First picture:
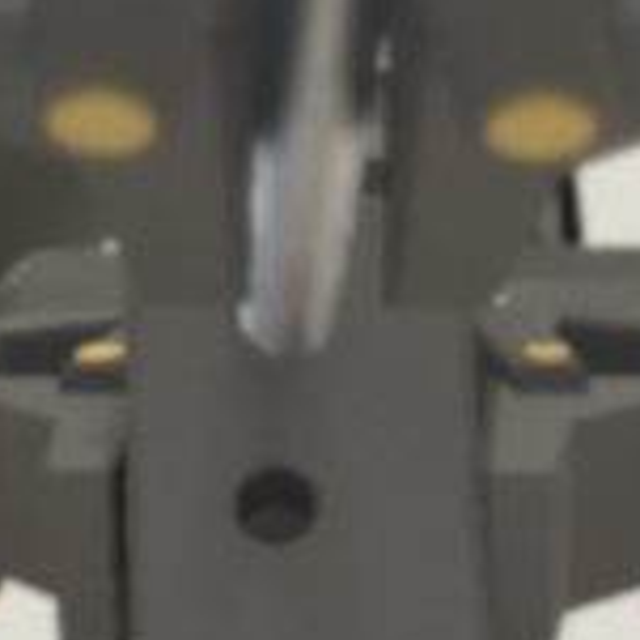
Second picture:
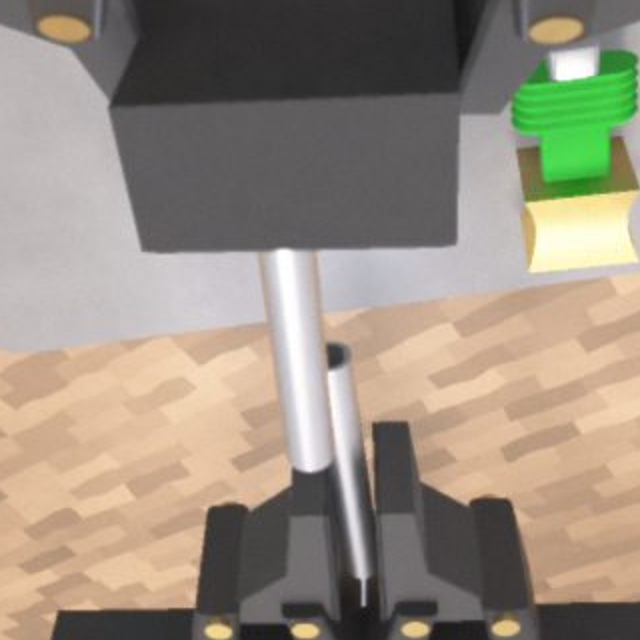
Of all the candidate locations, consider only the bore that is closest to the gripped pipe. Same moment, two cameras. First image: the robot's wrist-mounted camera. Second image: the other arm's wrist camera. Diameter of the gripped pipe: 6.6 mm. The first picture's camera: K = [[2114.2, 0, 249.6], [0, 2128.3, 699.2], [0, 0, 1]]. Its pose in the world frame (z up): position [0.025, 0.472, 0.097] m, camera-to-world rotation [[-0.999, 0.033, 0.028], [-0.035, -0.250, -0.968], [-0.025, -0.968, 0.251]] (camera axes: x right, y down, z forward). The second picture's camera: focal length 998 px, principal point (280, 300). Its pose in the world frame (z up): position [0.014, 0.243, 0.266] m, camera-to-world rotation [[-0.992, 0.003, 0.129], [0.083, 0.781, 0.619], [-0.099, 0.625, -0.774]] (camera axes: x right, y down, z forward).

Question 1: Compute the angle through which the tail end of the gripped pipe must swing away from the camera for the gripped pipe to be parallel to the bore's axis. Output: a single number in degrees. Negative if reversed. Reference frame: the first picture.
0
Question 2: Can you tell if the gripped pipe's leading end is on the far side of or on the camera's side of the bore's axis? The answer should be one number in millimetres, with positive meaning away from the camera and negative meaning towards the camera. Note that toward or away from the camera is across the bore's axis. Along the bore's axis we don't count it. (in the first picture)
1
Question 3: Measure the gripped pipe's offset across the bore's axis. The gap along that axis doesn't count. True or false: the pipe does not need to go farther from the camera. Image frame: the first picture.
True
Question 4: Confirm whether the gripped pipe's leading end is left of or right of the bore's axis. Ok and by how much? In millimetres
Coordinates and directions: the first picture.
1 mm right
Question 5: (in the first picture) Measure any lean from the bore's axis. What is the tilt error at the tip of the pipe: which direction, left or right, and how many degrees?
Left, 3°
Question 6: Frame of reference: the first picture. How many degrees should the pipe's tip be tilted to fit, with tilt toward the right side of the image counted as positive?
3°
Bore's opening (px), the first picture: (275, 505)
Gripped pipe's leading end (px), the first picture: (288, 311)
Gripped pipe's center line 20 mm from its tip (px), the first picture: (304, 175)
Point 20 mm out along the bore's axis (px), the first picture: (272, 426)
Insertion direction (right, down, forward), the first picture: [0.02, 0.22, 0.98]
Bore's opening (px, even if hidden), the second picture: (295, 109)
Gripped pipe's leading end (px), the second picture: (328, 356)
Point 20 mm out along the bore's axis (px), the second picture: (309, 241)
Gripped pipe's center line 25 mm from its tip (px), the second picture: (347, 468)
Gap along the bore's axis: 40 mm
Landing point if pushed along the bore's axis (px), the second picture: (306, 112)
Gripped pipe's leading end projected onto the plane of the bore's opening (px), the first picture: (290, 496)
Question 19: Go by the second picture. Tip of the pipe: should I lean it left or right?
Right.
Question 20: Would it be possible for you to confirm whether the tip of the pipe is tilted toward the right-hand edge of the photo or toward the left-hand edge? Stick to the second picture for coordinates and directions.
It is tilted toward the left-hand edge.
